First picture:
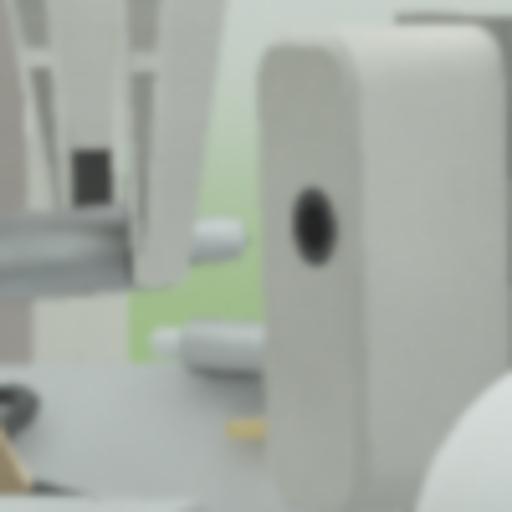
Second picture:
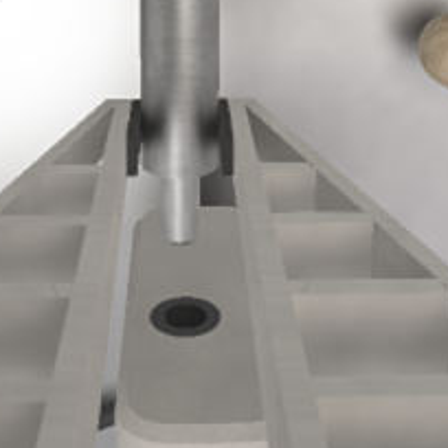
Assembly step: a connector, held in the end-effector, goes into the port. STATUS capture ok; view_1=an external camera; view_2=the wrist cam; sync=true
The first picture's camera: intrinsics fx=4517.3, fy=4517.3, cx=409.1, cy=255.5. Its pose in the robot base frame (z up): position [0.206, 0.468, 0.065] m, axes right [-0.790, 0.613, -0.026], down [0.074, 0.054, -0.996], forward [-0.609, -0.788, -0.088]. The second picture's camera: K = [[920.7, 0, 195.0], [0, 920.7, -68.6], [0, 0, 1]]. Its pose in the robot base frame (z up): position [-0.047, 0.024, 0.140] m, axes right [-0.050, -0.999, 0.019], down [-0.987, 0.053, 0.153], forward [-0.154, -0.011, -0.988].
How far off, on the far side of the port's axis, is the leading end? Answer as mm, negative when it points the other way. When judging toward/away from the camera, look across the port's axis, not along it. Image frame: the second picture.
+1
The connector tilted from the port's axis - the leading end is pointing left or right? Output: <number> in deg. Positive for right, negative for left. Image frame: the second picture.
0.0
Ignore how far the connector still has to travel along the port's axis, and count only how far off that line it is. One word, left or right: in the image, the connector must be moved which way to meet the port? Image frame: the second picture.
right
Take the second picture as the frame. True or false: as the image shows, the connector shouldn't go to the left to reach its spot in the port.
True
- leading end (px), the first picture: [238, 238]
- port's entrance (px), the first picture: [314, 226]
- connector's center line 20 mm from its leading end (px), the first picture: [96, 250]
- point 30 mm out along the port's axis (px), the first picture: [103, 244]
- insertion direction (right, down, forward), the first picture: [0.82, -0.07, 0.57]
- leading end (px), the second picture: [180, 238]
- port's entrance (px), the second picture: [185, 316]
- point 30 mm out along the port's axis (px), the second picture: [184, 110]
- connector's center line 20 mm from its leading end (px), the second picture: [179, 99]
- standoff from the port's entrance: 11 mm
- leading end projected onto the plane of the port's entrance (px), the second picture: [180, 314]
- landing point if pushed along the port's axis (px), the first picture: [317, 231]
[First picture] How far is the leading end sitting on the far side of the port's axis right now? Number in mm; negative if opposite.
-1
